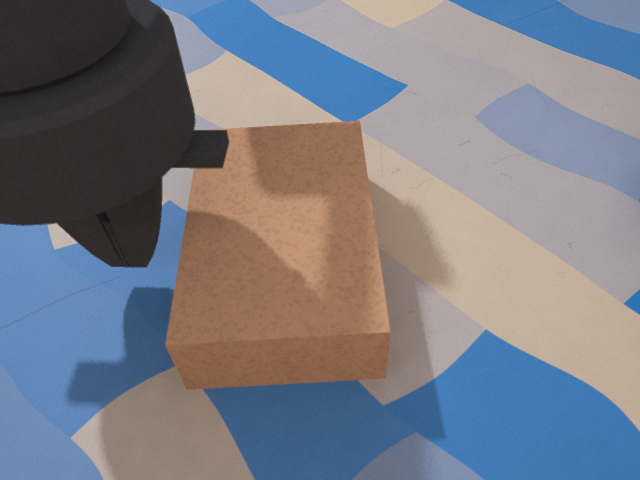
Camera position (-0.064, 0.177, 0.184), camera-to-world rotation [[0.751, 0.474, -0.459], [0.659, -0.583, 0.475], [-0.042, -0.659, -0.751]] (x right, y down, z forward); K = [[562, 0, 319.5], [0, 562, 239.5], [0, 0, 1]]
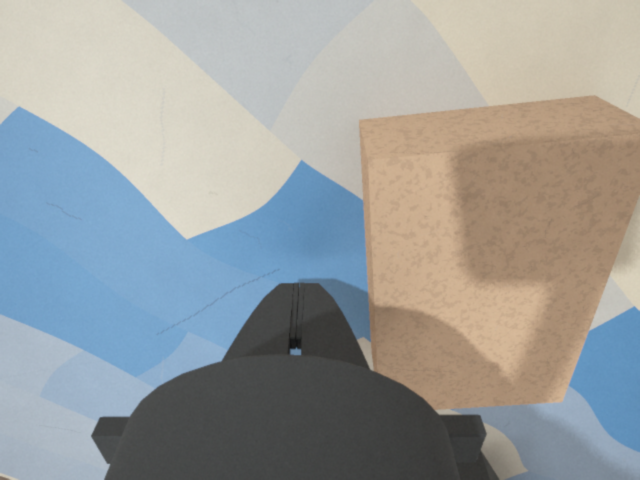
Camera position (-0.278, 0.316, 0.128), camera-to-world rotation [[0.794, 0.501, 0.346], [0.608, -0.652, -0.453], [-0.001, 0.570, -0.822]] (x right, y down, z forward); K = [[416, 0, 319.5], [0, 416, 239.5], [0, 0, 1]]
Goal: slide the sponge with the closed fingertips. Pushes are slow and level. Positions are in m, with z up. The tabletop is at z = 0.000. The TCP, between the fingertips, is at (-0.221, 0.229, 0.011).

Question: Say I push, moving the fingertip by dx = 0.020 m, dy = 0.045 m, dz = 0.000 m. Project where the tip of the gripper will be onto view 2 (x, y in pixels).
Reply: (423, 235)

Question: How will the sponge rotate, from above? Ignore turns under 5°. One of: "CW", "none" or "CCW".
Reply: CW
